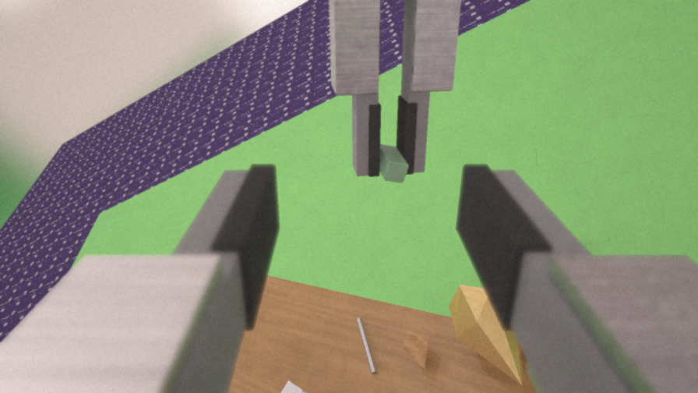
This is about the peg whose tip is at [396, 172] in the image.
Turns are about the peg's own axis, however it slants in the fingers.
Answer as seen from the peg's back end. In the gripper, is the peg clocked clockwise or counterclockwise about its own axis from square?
counterclockwise
